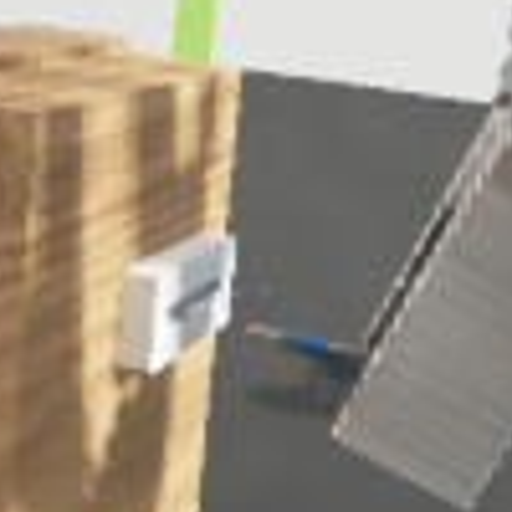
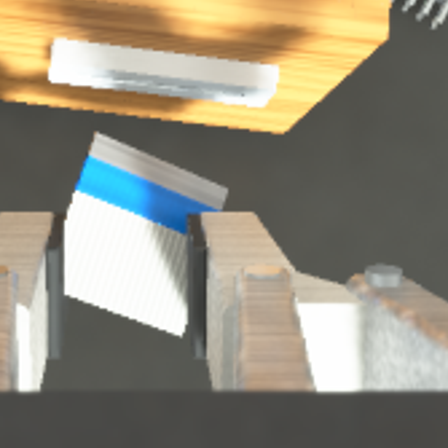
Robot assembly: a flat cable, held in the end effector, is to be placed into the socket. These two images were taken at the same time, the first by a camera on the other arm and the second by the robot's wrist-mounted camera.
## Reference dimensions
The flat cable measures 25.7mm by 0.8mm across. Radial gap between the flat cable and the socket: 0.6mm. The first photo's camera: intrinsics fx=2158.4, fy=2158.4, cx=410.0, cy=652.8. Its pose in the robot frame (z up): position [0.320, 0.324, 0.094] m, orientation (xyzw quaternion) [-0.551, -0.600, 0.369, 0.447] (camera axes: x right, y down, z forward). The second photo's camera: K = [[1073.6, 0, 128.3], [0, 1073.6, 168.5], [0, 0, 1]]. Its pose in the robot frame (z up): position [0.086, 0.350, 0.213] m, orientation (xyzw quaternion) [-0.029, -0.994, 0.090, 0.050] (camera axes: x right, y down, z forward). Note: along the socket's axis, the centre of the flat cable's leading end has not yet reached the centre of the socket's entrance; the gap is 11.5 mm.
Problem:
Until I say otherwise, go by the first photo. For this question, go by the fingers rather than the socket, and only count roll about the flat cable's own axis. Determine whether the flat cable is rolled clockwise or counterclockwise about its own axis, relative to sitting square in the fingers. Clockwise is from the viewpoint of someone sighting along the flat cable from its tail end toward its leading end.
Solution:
Clockwise
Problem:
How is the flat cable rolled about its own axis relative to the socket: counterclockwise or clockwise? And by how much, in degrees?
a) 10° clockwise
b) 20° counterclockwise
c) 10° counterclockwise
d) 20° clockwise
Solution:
d
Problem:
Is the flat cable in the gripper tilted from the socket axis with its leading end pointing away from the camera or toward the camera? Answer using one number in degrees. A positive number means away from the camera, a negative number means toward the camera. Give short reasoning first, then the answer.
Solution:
If it were straight, the flat cable would be seen about 79° from end-on
It's seen about 67° from end-on
Its tail end leans 79 - 67 = 12° toward the camera, so its leading end points away from the camera
Final answer: 12
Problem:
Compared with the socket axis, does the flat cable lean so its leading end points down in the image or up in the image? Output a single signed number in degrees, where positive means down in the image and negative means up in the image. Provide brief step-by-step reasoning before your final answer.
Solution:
Leading end at [288, 351]
10 mm back along its center line: [363, 368]
If it were straight, that would be at [369, 365]
The difference has a component of 4.1 px down in the image
At about 8.42 px/mm, that's 4.1 / 8.42 = 0.5 mm
Its tail end leans asin(0.5 / 10) = 3° that way, so its leading end points up in the image
Final answer: -3
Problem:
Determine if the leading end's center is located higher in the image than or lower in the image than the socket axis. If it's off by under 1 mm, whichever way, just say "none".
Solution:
Lower
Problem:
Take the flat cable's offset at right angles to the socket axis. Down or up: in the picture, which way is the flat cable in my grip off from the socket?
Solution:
down
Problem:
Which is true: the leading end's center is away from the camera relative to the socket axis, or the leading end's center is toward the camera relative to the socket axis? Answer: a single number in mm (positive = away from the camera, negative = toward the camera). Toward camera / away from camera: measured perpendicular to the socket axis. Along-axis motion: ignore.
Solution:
3.0
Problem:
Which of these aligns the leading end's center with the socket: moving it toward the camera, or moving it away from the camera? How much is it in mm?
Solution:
Toward, 3.0 mm
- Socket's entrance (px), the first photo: [195, 300]
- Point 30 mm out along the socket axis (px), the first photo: [441, 340]
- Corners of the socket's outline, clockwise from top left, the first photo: [166, 309], [223, 276], [221, 292], [164, 327]
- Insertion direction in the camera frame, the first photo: [-0.98, -0.17, 0.11]
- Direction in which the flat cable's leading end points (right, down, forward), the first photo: [-0.92, -0.24, 0.30]
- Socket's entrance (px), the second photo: [160, 85]
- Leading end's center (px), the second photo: [163, 161]
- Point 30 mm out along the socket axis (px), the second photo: [142, 269]
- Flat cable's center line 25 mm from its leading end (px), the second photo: [115, 306]
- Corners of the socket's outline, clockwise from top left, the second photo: [78, 73], [243, 94], [240, 97], [77, 77]
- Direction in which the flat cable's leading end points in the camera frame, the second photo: [0.31, -0.93, 0.20]
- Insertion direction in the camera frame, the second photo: [0.10, -0.98, 0.19]
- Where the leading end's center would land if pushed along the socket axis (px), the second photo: [169, 94]
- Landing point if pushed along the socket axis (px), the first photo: [196, 336]
